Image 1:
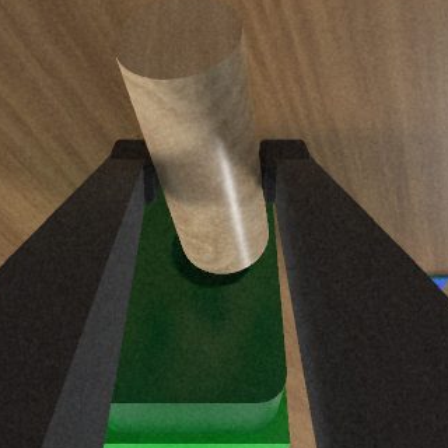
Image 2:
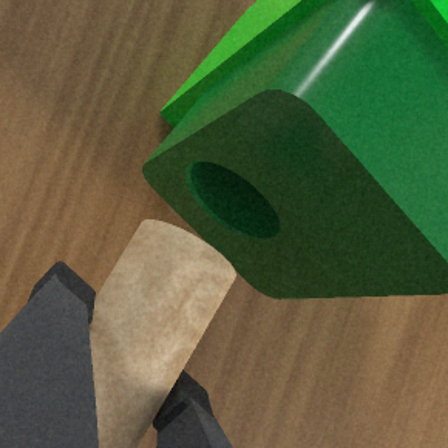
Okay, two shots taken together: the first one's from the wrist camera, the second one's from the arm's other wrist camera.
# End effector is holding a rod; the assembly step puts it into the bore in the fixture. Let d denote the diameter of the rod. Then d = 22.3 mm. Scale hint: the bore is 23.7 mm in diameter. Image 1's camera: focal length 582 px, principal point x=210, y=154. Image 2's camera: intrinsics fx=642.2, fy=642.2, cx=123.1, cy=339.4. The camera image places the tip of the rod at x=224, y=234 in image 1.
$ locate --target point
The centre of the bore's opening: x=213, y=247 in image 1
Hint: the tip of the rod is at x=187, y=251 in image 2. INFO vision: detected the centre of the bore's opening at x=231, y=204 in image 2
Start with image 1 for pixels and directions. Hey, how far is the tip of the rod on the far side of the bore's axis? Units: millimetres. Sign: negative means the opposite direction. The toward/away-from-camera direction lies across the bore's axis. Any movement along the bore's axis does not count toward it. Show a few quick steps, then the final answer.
Image 1: leading end at x=224, y=234, bore at x=213, y=247
Image 2: leading end at x=187, y=251, bore at x=231, y=204
Let g be the gap along the axis, d the offset away from image 1's camera, and s the offset to the right in image 1
s ≈ 3.0 mm
In image 1 it looks 3.3 mm out along the axis: 0.51 g + 0.86 d - 0.02 s = 3.3
In image 2 it looks 12.7 mm out along the axis: 0.91 g + 0.4 d - 0.13 s = 12.7
Solving: g = 17.1 mm, d = -6.3 mm
Final answer: -6.3

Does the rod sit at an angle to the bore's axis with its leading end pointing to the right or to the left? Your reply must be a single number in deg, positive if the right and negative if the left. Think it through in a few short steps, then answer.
Leading end at x=224, y=234
50 mm back along its center line: x=191, y=93
If it were straight, that would be at x=229, y=92
The difference has a component of 38.6 px to the left
At about 5.31 px/mm, that's 38.6 / 5.31 = 7.3 mm
Its back end leans asin(7.3 / 50) = 8° that way, so its leading end points to the right
Final answer: 8

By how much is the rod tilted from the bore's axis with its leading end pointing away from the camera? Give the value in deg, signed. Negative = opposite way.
0
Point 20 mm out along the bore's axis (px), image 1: x=213, y=207
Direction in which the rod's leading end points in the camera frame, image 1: [0.14, 0.64, 0.76]
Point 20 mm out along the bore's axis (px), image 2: x=176, y=272
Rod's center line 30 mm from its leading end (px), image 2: x=112, y=377
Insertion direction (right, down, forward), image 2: [0.62, -0.77, 0.17]
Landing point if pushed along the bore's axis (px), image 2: x=237, y=189
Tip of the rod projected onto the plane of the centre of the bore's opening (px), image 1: x=223, y=267
